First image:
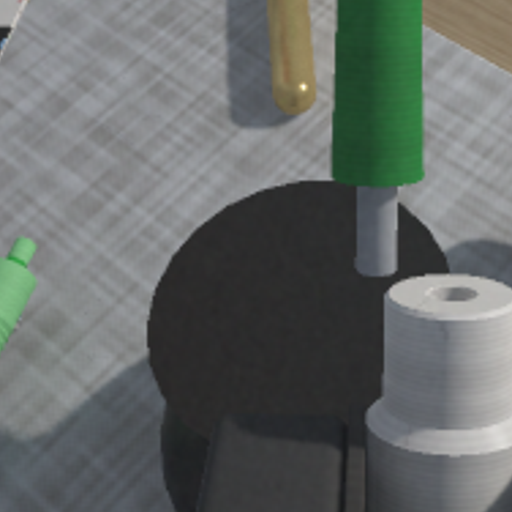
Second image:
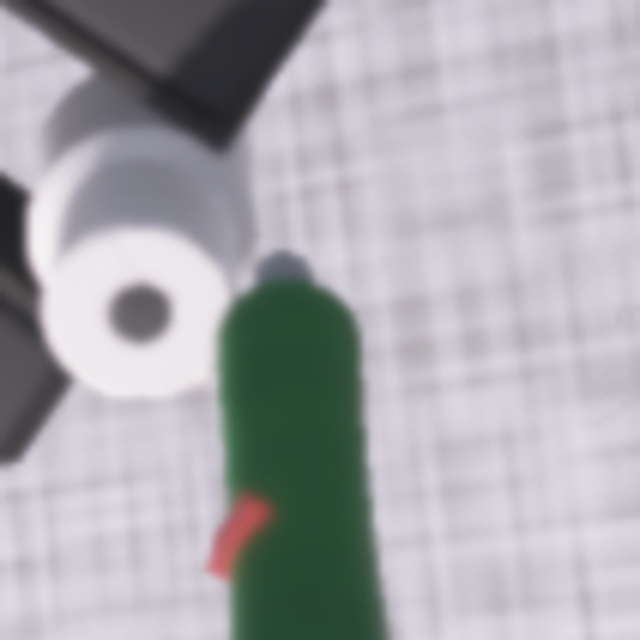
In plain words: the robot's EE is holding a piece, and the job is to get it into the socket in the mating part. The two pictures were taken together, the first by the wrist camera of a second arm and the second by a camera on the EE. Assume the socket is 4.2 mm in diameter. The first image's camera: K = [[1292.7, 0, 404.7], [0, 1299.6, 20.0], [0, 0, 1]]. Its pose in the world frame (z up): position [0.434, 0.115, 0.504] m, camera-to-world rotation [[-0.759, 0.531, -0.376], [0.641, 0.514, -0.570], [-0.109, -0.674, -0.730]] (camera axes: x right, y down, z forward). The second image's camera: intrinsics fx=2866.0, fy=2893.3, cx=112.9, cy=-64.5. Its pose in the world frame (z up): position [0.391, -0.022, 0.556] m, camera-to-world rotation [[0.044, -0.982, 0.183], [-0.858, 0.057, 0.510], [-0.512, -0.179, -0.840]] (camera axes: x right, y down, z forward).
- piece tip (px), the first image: (376, 270)
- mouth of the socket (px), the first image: (451, 293)
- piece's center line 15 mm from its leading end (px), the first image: (378, 107)
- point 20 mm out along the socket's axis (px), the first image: (456, 63)
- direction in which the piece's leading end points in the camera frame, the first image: [-0.01, 0.99, 0.10]
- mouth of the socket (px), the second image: (141, 313)
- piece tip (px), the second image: (282, 277)
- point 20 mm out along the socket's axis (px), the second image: (136, 483)
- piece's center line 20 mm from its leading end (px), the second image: (294, 443)
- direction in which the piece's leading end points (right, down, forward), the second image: [0.02, -0.33, 0.94]
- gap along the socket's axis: 0.1 mm
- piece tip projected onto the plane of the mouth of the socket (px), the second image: (282, 276)
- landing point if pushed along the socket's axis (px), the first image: (376, 272)
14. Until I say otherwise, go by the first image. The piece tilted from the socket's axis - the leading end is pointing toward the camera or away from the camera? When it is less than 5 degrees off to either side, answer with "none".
none
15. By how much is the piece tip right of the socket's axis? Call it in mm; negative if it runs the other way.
-6.8
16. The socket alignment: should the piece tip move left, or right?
right
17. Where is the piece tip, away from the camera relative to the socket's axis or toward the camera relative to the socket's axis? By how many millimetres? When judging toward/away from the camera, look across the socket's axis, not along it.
5.8 mm away
